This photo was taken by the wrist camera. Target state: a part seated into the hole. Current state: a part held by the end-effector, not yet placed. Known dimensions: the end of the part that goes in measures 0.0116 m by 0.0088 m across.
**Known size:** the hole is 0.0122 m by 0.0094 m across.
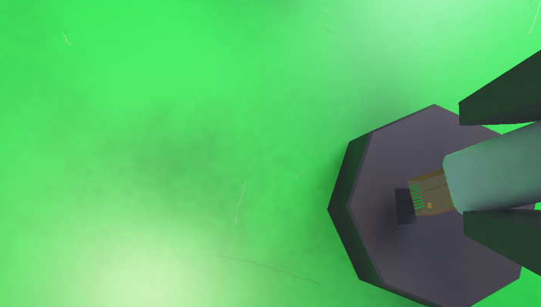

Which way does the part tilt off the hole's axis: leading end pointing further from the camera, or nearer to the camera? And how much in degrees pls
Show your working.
Leading end at (418, 198)
30 mm back along its center line: (516, 169)
If it were straight, that would be at (496, 187)
The difference has a component of 28.5 px further from the camera
At about 3.43 px/mm, that's 28.5 / 3.43 = 8.3 mm
Its tail end leans asin(8.3 / 30) = 16° that way, so its leading end points nearer to the camera
=> nearer, 16 degrees
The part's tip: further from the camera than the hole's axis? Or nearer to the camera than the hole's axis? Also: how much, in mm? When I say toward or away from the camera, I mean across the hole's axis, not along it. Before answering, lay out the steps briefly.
Leading end at (418, 198), hole at (405, 205)
Gap along the axis ≈ 6.8 mm
Pushed straight in, it lands at (405, 199)
Its miss has a component of 0.6 px further from the camera
Scale that way ≈ 2.68 px/mm
Offset = 0.6 / 2.68 = 0.2 mm
=> further, 0.2 mm
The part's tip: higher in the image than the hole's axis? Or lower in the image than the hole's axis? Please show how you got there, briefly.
Leading end at (418, 198), hole at (405, 205)
Gap along the axis ≈ 6.8 mm
Pushed straight in, it lands at (405, 199)
Its miss has a component of 6.0 px toward the top of the picture
Scale that way ≈ 2.98 px/mm
Offset = 6.0 / 2.98 = 2.0 mm
=> higher
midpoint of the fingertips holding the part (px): (489, 167)
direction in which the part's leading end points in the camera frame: [-0.40, 0.30, 0.87]
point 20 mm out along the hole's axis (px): (448, 201)
